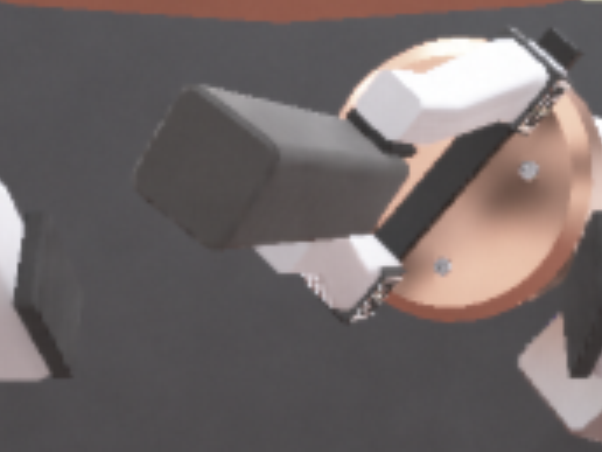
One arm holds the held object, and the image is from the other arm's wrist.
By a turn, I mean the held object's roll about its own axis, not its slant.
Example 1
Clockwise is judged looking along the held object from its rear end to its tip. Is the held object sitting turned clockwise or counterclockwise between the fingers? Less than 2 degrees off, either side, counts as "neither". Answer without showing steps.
clockwise
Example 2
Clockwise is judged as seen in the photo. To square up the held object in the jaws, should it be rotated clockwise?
yes
